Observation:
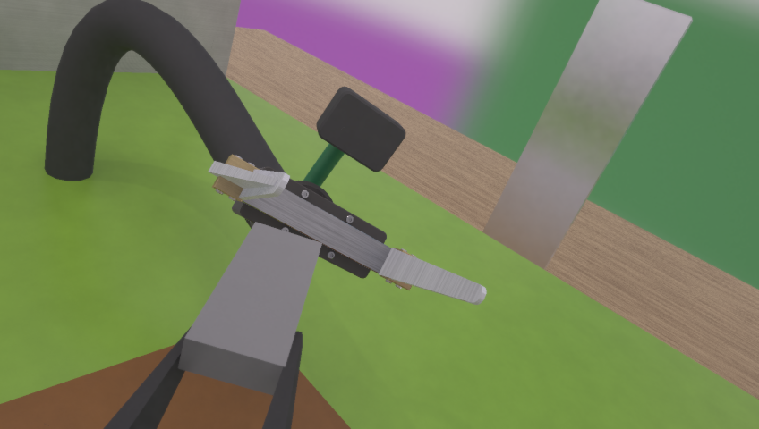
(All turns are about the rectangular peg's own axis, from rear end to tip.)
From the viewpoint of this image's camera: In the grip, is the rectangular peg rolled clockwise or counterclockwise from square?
Clockwise
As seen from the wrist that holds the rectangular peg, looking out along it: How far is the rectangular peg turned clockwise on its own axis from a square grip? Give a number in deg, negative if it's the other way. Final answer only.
16
